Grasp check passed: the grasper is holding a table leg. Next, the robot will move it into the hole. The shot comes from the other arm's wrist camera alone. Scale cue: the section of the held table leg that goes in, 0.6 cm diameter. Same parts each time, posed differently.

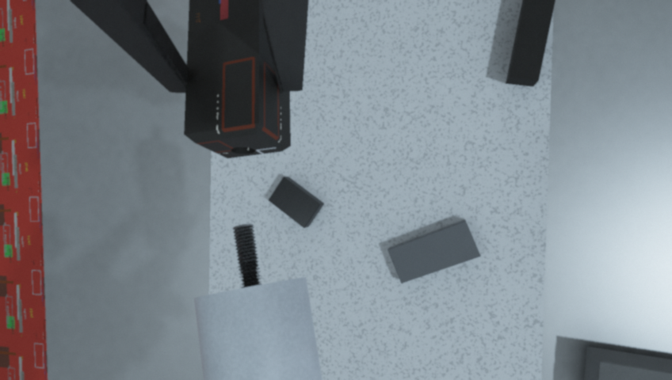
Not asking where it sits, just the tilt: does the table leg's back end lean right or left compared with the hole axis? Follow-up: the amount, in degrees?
8° right
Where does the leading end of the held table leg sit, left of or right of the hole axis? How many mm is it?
0.2 mm right

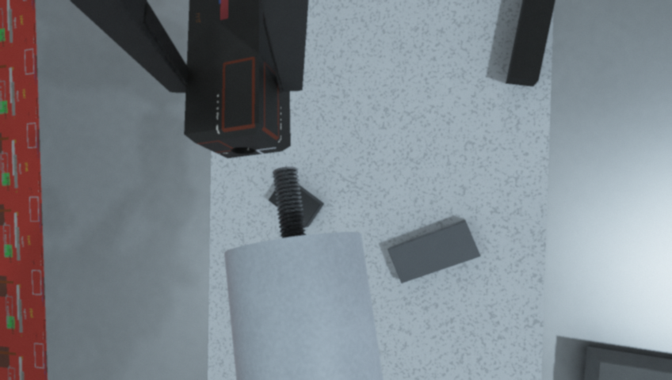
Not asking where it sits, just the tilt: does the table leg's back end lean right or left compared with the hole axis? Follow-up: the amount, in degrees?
6° right
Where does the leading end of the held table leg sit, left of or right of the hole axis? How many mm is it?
10.7 mm right

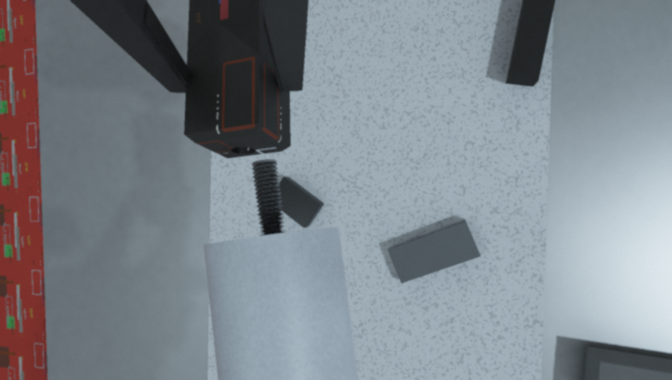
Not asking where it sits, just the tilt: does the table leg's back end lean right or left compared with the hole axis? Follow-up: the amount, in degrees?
6° right
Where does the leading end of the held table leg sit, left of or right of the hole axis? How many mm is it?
5.4 mm right

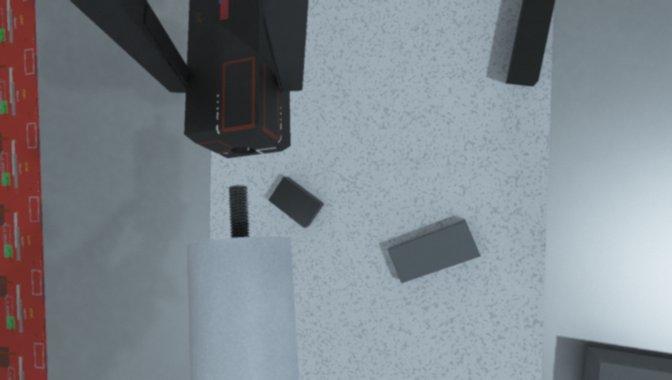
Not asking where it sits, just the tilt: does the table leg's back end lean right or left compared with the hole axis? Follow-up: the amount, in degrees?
3° right
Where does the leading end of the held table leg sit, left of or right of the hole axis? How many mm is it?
1.3 mm left

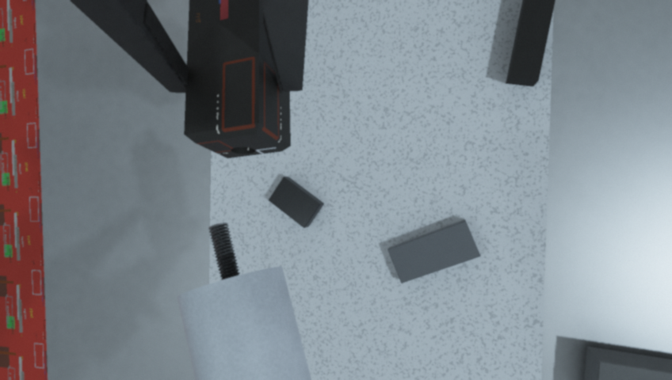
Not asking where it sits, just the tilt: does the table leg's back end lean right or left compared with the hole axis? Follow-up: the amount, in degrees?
14° right
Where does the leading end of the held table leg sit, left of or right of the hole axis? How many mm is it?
6.8 mm left

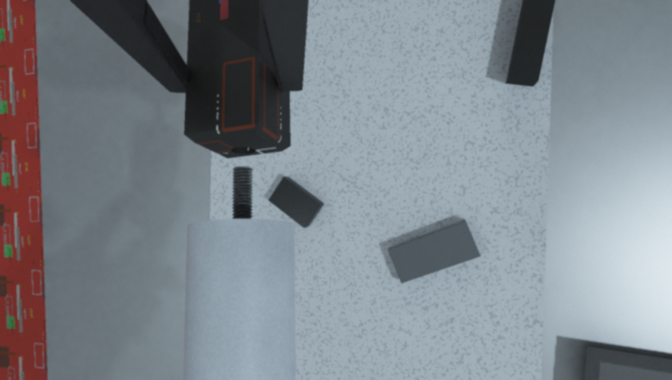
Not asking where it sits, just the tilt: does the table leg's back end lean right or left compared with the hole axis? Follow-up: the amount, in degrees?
0°
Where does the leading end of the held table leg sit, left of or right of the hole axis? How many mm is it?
0.0 mm

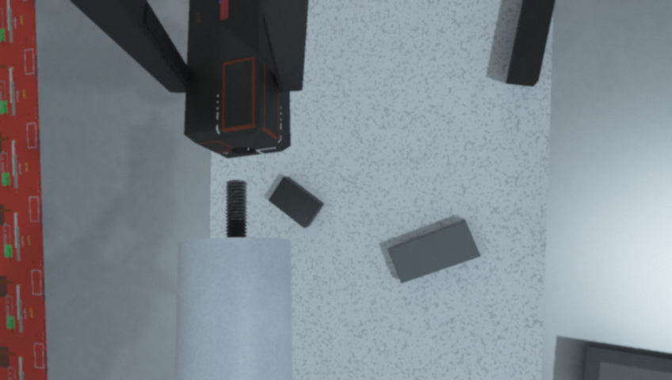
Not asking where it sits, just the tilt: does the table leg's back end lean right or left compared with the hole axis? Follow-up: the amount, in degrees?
0°
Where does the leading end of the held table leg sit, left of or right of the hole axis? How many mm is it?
1.7 mm left

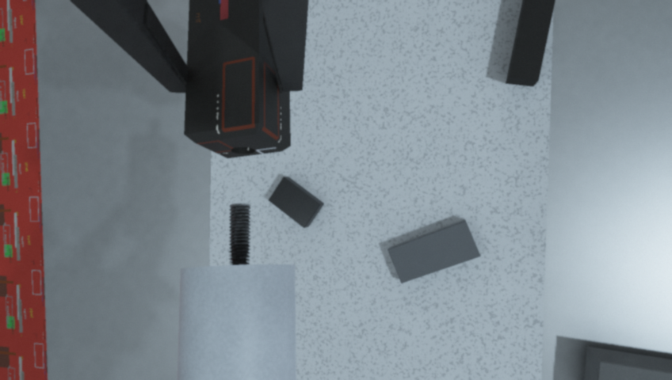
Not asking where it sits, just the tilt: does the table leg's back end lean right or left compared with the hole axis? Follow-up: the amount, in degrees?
0°
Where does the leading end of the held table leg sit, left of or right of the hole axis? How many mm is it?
0.7 mm left
